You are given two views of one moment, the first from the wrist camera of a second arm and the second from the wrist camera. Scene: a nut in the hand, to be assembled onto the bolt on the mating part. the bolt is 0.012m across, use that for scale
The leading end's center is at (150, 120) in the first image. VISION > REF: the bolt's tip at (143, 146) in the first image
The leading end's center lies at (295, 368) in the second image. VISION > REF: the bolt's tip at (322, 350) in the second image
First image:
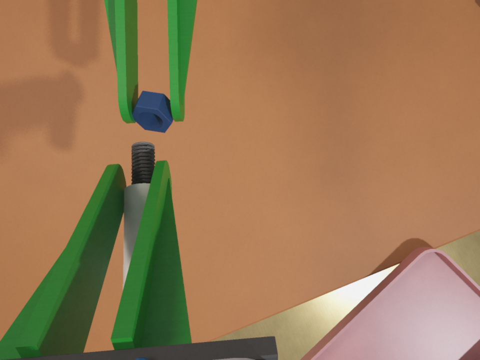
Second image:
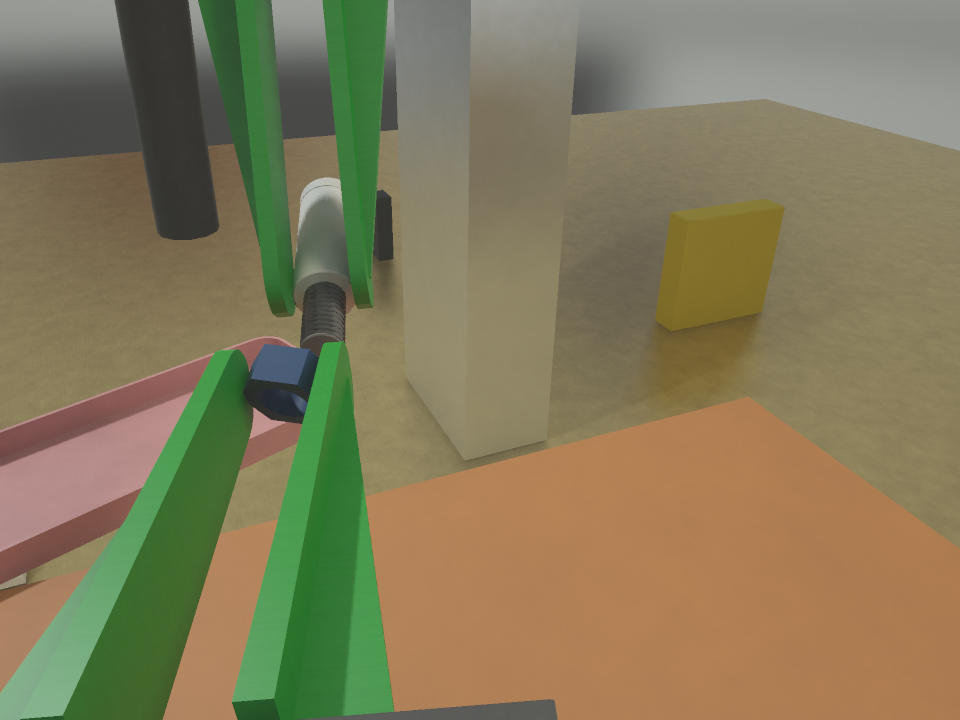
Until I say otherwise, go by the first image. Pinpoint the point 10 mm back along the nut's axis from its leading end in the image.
(156, 105)
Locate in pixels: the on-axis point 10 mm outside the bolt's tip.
(143, 128)
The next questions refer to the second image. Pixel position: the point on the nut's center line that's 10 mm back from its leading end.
(283, 402)
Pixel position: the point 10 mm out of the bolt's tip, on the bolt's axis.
(321, 377)
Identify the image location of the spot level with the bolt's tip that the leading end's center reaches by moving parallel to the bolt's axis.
(298, 337)
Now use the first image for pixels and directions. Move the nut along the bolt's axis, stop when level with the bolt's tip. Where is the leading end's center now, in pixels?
(151, 140)
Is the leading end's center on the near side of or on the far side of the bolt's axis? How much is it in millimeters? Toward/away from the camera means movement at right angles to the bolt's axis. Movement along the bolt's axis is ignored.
6.5 mm to the near side
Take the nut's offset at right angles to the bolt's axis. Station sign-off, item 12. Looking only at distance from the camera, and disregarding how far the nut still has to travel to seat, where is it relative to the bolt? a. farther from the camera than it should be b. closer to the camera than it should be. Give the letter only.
b
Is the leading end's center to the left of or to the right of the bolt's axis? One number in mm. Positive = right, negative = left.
+3.9
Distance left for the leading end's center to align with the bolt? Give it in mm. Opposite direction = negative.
+3.9
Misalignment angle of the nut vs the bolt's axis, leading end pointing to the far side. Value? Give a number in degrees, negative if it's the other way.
-9
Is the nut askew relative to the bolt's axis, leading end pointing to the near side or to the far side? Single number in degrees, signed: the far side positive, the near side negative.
-9
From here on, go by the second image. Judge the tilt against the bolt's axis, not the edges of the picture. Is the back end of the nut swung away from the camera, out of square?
Yes
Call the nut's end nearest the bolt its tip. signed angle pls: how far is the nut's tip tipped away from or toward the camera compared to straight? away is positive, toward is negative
-16°
